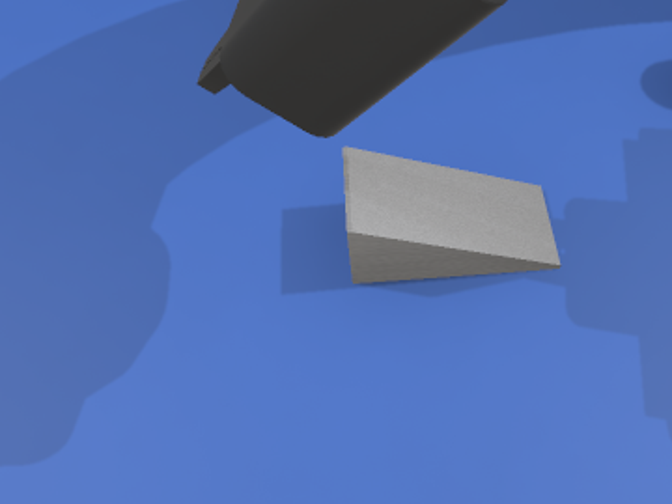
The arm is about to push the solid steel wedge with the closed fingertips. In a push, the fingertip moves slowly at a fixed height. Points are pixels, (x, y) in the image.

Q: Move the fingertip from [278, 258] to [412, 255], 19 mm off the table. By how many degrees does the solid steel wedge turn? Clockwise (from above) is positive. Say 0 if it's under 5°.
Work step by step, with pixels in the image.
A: In the image, it goes mostly right.
The center of mass is at [422, 219]. Projected to the push's height, it's at [422, 213].
The push's line passes below the center of mass.
Pushing right, below the center of mass, turns it counterclockwise.
Answer: -34
